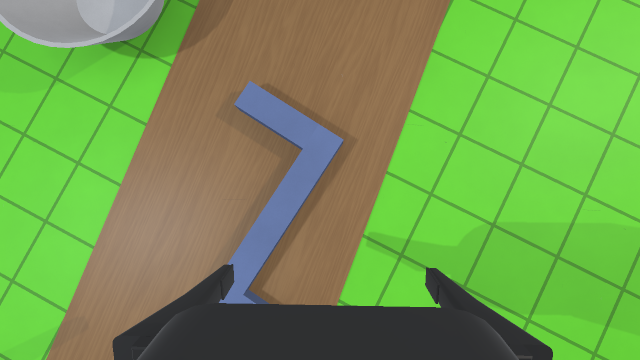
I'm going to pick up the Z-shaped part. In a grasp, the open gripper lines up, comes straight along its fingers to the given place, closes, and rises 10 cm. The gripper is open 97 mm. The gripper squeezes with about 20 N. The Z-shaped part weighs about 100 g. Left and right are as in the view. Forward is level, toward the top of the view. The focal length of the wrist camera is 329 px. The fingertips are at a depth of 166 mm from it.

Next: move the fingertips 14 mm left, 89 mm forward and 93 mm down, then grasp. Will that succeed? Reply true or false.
true

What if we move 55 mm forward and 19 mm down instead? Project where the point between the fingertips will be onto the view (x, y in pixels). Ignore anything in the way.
[328, 170]

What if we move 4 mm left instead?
[321, 274]

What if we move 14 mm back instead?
[329, 303]

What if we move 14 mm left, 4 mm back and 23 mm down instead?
[304, 274]

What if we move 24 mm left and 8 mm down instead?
[283, 271]

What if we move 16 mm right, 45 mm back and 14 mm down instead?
[358, 354]

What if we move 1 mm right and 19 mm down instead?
[330, 267]

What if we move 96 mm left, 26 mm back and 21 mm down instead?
[160, 311]
